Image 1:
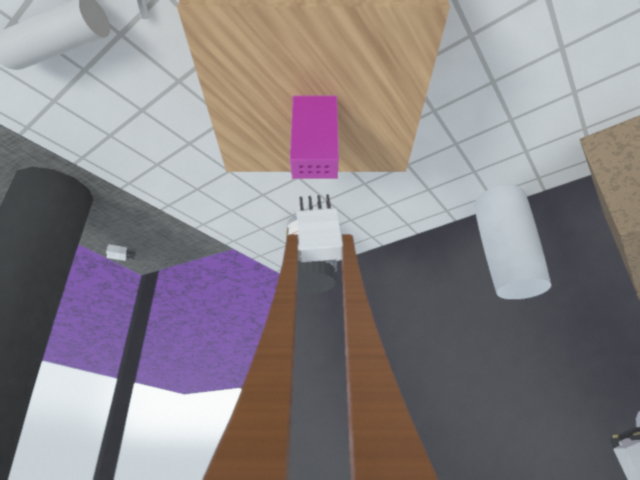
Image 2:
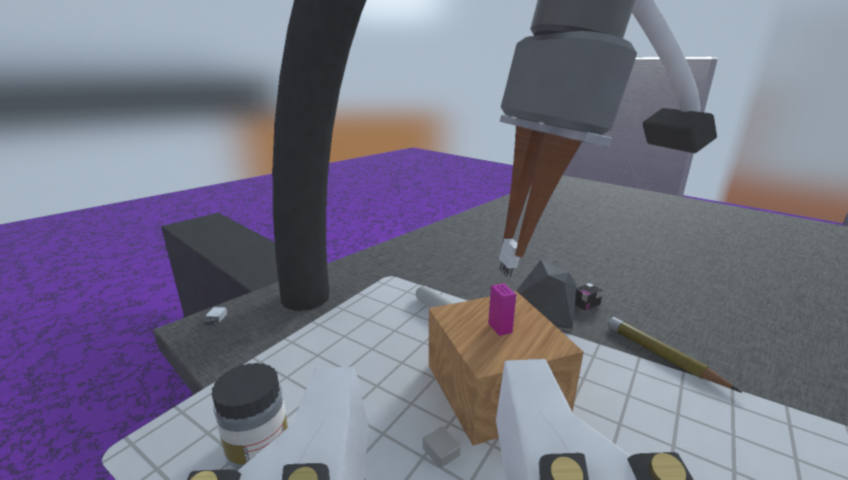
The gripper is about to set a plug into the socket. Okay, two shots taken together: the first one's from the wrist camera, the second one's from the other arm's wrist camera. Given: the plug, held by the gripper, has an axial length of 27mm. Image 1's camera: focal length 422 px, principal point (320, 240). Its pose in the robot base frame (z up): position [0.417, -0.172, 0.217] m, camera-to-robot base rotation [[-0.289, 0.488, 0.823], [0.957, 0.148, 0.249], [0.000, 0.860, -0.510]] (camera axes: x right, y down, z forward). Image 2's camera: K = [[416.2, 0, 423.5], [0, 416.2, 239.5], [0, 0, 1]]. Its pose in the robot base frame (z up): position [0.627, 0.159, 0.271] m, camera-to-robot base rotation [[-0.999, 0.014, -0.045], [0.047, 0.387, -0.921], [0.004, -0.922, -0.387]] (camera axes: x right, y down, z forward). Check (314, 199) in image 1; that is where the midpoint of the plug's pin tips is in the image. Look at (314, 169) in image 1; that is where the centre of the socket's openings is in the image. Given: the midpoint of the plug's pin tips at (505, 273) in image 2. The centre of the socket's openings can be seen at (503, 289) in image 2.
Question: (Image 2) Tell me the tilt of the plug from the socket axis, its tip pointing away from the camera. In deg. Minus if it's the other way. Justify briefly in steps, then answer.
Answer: If it were straight, the plug would be seen about 63° from end-on
It's seen about 63° from end-on
Its rear end leans 63 - 63 = 0°
Answer: 0
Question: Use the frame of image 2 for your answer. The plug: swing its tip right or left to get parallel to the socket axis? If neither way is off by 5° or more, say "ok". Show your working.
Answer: Tip at (505, 273)
20 mm back along its center line: (511, 251)
If it were straight, that would be at (507, 250)
The difference has a component of 4.2 px right
At about 1.3 px/mm, that's 4.2 / 1.3 = 3.2 mm
Its rear end leans asin(3.2 / 20) = 9° that way, so its tip points left
Answer: right
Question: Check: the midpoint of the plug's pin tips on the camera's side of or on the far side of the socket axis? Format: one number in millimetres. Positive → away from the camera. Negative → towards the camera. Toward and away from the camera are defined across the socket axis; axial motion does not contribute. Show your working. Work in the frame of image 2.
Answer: Image 2: tip at (505, 273), socket at (503, 289)
Image 1: tip at (314, 199), socket at (314, 169)
Let g be the gap along the axis, d the offset away from image 2's camera, and s the offset to the right in image 2
s ≈ 0.0 mm
In image 2 it looks 13.2 mm out along the axis: 0.88 g + 0.48 d = 13.2
In image 1 it looks 0.0 mm across the axis (right is positive): -0.86 d + 0.51 s = 0.0
Solving: g = 15.0 mm, d = 0.0 mm
Answer: 0.0
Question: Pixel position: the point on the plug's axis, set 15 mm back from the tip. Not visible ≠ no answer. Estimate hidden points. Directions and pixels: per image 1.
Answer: (318, 228)
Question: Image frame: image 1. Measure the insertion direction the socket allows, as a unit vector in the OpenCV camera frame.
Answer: [0.00, -0.86, 0.51]
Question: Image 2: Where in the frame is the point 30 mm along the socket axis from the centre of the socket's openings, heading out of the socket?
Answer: (506, 256)
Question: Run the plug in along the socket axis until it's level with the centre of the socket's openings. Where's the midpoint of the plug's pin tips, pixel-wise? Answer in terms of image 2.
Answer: (503, 289)
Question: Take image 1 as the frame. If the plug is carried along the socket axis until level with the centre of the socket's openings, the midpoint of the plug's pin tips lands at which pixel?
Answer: (314, 169)
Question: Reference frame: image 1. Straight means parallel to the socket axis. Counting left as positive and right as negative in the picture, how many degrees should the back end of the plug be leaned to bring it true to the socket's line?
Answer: 6°
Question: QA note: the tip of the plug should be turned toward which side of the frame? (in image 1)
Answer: Right
